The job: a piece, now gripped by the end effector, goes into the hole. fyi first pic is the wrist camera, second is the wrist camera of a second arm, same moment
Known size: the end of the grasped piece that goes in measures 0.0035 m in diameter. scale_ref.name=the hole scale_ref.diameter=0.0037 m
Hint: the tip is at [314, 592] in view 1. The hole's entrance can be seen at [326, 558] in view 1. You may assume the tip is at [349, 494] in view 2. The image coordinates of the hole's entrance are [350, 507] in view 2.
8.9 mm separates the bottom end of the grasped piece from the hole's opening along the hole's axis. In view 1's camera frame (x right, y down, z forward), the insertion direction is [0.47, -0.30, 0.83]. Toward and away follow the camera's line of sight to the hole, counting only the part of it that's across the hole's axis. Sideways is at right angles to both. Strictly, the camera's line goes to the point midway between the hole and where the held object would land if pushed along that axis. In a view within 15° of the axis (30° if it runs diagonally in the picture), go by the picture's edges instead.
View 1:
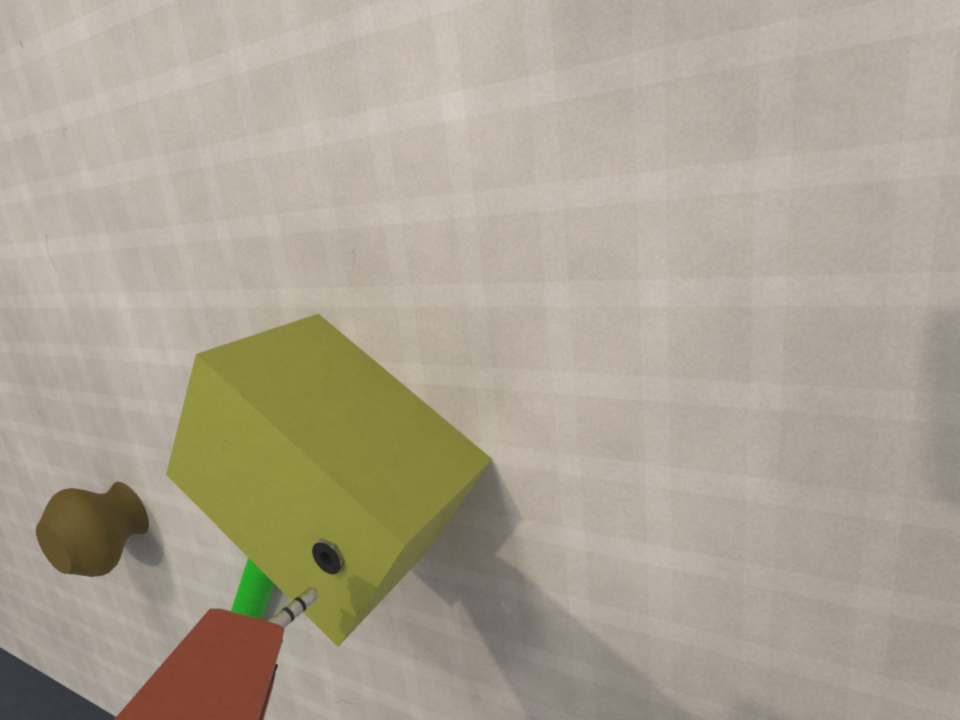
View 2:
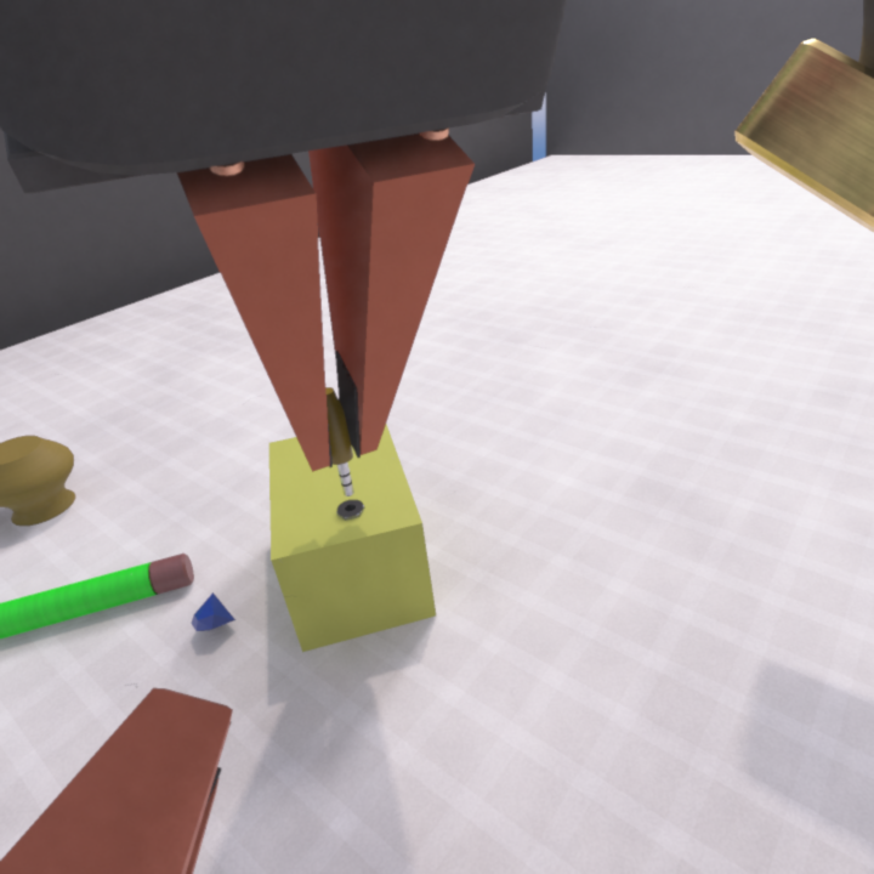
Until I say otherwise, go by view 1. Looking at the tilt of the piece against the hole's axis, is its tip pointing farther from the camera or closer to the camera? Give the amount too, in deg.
Closer, 0.7 deg

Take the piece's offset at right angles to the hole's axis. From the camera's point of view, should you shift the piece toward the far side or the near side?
The far side
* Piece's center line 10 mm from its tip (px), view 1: [280, 620]
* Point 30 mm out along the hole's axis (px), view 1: [224, 645]
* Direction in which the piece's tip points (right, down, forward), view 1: [0.49, -0.29, 0.82]
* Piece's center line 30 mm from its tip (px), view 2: [330, 412]
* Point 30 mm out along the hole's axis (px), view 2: [332, 432]
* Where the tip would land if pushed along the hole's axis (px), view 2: [354, 515]
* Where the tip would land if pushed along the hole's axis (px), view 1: [339, 569]
